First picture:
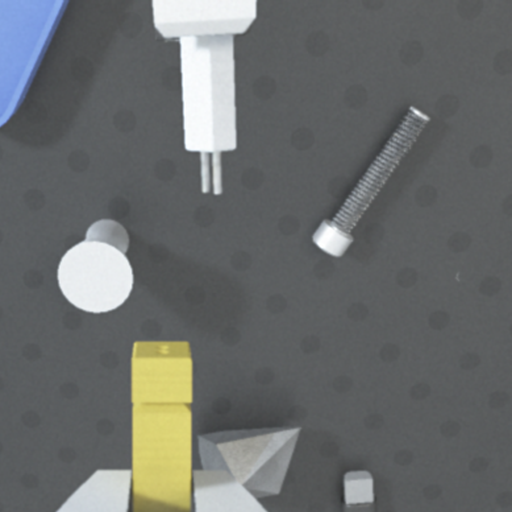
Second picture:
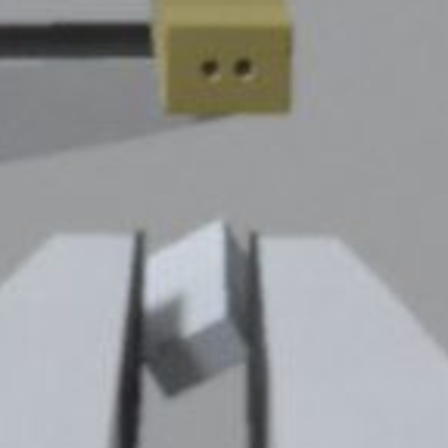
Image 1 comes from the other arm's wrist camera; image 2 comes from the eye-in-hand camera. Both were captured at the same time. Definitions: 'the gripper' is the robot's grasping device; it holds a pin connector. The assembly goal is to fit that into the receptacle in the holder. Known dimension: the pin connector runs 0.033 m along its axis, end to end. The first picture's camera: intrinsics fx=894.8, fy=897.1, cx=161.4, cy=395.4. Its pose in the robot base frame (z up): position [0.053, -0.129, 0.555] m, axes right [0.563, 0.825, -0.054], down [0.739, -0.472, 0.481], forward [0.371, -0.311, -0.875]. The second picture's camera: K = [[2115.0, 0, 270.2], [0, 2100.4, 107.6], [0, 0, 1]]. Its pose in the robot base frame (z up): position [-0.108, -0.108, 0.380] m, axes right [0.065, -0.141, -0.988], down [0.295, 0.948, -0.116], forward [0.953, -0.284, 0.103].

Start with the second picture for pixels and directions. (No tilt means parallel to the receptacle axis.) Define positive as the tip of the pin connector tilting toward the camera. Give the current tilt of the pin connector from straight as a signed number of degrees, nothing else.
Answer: -3.8

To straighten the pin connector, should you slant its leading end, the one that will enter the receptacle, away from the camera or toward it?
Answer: toward

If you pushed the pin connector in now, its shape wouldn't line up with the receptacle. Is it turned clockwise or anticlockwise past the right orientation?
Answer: It's turned anticlockwise past it.

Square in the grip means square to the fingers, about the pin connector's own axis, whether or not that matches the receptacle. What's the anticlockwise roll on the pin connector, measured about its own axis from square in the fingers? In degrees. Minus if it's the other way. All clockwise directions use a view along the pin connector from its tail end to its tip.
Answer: 30.7

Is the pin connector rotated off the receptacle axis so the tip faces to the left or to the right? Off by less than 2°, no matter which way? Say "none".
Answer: Right

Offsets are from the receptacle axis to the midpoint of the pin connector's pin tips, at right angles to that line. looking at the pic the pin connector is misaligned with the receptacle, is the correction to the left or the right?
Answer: to the right

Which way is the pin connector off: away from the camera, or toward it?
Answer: away

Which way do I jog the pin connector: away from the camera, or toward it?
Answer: toward
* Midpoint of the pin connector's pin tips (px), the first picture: (212, 192)
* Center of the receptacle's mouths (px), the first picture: (161, 349)
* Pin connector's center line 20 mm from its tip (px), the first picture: (207, 65)
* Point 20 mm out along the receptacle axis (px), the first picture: (161, 238)
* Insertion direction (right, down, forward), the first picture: [0.00, 0.96, 0.28]
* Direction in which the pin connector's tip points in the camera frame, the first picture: [0.06, 0.94, 0.33]
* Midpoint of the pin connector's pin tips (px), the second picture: (197, 234)
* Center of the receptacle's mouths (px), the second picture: (227, 69)
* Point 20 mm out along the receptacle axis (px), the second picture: (241, 125)
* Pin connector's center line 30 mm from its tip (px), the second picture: (196, 343)
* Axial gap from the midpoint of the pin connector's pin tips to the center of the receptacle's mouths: 28.1 mm
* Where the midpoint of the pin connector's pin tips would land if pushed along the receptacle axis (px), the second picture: (183, 143)
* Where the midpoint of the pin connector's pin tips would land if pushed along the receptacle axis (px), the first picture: (209, 355)
